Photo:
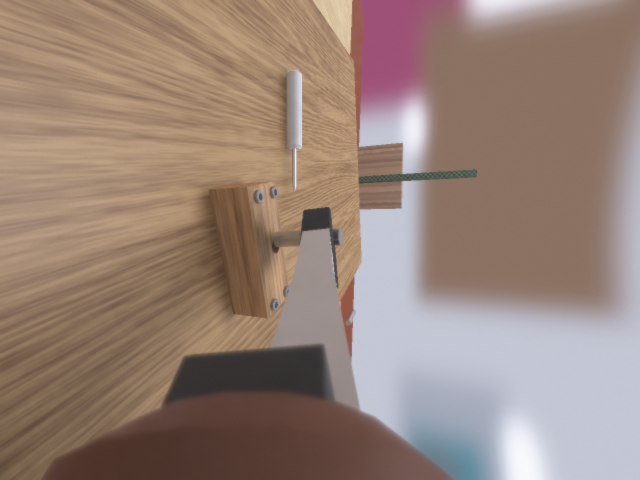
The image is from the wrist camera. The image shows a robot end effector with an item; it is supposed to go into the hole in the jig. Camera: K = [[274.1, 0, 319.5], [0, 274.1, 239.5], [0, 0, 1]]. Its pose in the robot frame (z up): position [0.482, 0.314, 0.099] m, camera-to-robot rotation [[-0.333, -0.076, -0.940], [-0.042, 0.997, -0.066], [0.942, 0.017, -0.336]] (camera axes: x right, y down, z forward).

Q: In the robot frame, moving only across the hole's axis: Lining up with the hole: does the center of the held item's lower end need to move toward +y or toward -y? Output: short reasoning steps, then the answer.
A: Move toward the bottom of the picture ≈ 3.6 mm, along [-0.06, 1.00, 0.00]
Move further from the camera ≈ 3.6 mm, along [-1.00, -0.06, 0.00]
y: 3.6 × 1.0 + 3.6 × -0.06 = 3.4 mm
So: +y

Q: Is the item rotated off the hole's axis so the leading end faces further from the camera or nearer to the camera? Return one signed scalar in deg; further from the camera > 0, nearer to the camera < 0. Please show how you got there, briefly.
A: Leading end at [277, 239]
30 mm back along its center line: [329, 237]
If it were straight, that would be at [330, 240]
The difference has a component of 0.8 px nearer to the camera
At about 0.6 px/mm, that's 0.8 / 0.6 = 1.3 mm
Its back end leans asin(1.3 / 30) = 2° that way, so its leading end points further from the camera
So: 2

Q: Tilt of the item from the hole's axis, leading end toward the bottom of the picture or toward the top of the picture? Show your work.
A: Leading end at [277, 239]
30 mm back along its center line: [329, 237]
If it were straight, that would be at [330, 240]
The difference has a component of 2.7 px toward the top of the picture
At about 1.99 px/mm, that's 2.7 / 1.99 = 1.4 mm
Its back end leans asin(1.4 / 30) = 3° that way, so its leading end points toward the bottom of the picture
So: down

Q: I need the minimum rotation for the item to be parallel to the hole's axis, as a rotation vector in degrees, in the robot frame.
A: [-2, -3, 0]

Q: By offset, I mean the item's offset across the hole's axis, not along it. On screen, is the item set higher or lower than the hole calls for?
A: higher

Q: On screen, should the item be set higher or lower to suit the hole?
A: lower

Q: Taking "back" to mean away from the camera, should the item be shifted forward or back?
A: back

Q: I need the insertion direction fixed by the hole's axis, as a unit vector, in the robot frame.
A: [0.00, 0.00, -1.00]
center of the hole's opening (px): [276, 245]
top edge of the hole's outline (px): [276, 238]
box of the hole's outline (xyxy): [272, 238, 279, 253]
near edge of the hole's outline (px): [272, 245]
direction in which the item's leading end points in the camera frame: [-0.93, 0.03, 0.38]
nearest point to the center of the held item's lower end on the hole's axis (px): [280, 245]
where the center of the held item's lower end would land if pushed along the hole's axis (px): [272, 239]
